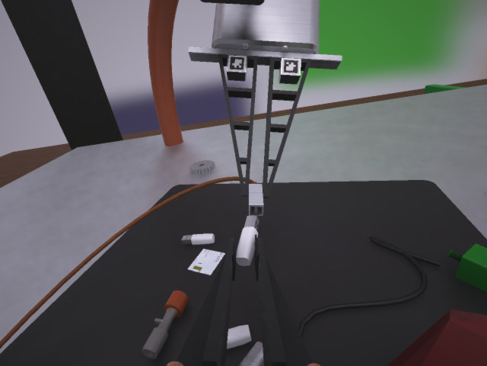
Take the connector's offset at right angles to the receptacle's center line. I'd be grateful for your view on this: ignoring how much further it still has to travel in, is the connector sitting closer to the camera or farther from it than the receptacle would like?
farther
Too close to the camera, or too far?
Too far.
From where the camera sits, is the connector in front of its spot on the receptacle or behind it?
behind
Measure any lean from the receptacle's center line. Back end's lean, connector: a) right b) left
b
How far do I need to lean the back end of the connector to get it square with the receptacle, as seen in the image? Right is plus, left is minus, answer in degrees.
12°
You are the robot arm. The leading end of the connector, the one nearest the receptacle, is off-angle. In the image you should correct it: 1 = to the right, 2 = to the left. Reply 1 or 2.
2
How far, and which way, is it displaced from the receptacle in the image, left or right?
2 mm left
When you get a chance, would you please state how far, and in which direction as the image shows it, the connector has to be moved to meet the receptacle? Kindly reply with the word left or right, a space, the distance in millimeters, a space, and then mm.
right 2 mm
